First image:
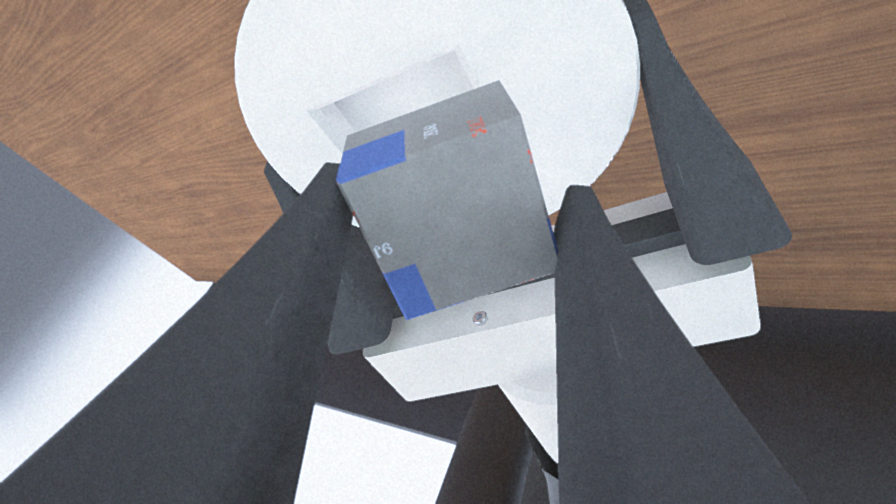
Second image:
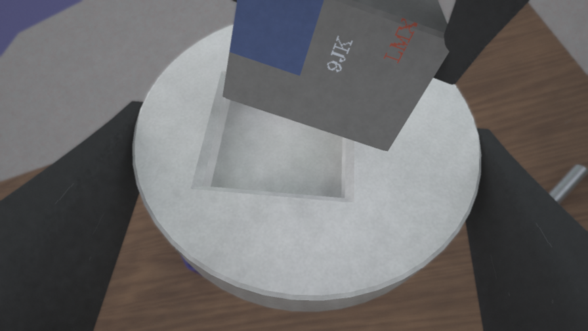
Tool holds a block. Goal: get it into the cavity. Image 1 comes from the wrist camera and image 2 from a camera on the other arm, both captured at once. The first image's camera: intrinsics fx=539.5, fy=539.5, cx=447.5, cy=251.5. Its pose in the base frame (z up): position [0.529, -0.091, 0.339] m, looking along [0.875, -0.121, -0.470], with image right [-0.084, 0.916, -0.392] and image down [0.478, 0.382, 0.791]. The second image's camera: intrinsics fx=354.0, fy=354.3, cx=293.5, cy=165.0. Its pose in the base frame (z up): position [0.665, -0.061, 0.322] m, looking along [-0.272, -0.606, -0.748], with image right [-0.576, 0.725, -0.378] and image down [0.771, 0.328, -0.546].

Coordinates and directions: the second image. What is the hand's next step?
Swing the block's tail end 14 degrees to the left and 15 degrees toward the viewer, pivoting on its leading end. Turn it 7 degrees anticlockwise, as seen from its tail end. Move the block 8 mm to the left. Then push it straight in.
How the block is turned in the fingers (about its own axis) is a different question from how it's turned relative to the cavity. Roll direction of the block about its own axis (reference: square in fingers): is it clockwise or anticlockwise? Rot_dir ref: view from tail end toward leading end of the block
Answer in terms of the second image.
anticlockwise
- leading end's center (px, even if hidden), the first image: (447, 176)
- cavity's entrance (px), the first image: (419, 141)
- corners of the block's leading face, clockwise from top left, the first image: (351, 136), (496, 82), (534, 213), (406, 256)
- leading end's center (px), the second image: (316, 84)
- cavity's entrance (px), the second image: (280, 129)
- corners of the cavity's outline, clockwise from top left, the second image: (226, 76), (347, 85), (346, 194), (200, 182)
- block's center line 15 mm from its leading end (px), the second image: (339, 20)
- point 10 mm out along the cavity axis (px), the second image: (280, 104)
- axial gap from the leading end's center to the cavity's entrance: 17 mm
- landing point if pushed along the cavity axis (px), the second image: (311, 129)
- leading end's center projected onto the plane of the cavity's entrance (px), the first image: (448, 127)
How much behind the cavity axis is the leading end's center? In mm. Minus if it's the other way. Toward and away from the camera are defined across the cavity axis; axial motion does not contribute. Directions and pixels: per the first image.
-5
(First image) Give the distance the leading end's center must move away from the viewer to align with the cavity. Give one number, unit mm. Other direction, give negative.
+5
